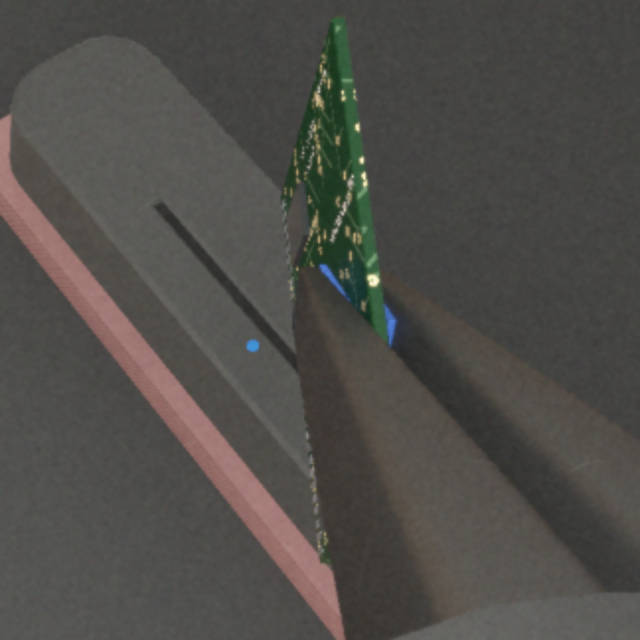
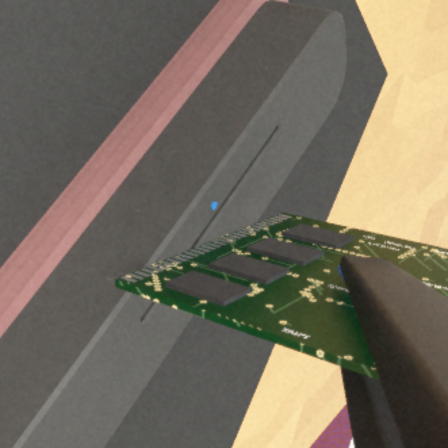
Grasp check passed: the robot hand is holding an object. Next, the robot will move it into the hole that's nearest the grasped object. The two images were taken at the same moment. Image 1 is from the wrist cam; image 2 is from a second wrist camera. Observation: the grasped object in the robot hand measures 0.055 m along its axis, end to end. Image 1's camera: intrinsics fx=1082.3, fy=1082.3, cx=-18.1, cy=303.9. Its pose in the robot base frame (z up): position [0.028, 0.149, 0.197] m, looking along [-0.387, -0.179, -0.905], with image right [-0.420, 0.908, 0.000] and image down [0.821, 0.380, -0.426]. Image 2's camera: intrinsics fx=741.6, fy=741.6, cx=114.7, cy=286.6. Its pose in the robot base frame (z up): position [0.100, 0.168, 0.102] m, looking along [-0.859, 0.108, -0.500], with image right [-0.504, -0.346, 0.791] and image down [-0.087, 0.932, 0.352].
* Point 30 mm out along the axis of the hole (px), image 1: (322, 250)
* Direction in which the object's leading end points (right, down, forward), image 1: [0.14, 0.32, 0.94]

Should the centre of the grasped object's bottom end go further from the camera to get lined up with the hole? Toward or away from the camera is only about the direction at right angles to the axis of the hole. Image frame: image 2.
Yes

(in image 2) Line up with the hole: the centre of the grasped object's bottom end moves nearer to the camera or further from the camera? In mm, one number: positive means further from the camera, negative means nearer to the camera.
6
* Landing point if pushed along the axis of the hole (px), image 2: (195, 239)
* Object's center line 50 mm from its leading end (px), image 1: (361, 260)
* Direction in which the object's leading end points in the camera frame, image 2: [-0.73, -0.26, 0.63]
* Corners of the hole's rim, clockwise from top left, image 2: (278, 125), (278, 131), (146, 320), (144, 315)
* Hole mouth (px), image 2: (216, 217)
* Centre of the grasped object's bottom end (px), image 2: (208, 244)
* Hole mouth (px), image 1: (272, 333)
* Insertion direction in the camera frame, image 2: [-0.79, -0.35, 0.50]
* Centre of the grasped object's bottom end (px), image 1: (303, 370)
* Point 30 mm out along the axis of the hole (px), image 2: (336, 260)

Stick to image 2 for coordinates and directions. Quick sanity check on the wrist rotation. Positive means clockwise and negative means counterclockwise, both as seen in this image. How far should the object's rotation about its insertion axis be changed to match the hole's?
-34°

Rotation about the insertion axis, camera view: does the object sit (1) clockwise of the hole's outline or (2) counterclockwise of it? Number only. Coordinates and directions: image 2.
1

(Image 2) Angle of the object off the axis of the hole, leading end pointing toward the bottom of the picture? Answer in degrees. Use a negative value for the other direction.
5

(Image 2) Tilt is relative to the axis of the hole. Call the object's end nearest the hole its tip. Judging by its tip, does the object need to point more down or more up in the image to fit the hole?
up
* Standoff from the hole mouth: 4 mm

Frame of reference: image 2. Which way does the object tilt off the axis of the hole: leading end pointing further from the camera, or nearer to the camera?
Further

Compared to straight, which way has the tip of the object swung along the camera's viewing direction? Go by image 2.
Away from the camera
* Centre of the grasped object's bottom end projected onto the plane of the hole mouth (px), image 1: (298, 378)

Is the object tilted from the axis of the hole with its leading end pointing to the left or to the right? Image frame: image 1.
Right

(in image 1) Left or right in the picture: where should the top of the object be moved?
Right

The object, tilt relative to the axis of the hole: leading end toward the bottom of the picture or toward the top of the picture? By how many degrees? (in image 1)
Up, 6 degrees

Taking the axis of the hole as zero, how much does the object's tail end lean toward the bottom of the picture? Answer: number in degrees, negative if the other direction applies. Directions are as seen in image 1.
6
